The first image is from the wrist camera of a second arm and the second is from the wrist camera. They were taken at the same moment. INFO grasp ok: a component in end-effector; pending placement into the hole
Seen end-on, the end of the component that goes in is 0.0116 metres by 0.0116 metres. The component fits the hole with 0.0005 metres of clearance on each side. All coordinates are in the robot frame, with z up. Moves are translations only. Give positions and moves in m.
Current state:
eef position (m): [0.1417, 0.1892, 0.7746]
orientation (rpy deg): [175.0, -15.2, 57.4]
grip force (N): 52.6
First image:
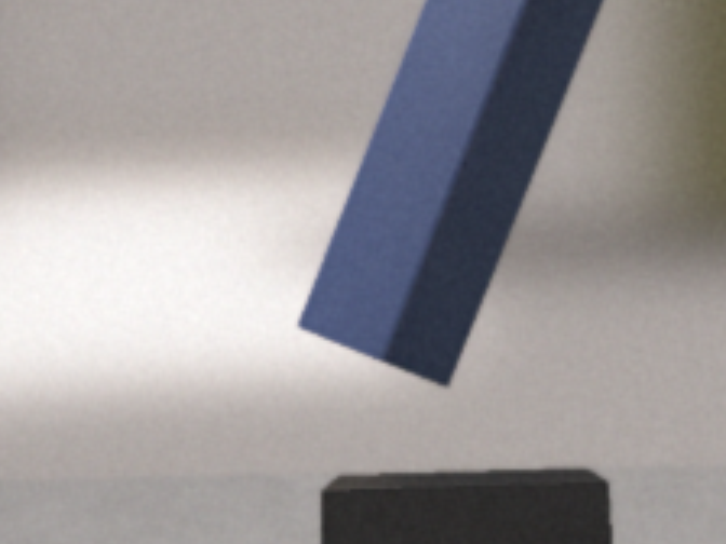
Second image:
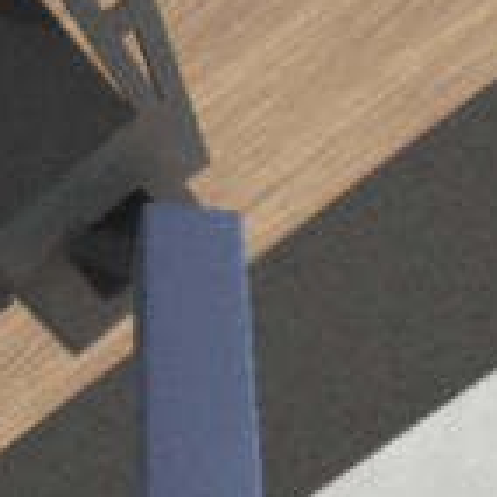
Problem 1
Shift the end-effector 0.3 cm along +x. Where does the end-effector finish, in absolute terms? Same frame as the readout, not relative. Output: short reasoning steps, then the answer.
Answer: Now at [0.1417, 0.1892, 0.7746]
Move by [0.0030, 0.0000, 0.0000]
x: 0.1417 + 0.0030 = 0.1447
y: 0.1892 + 0.0000 = 0.1892
z: 0.7746 + 0.0000 = 0.7746
So: [0.1447, 0.1892, 0.7746]
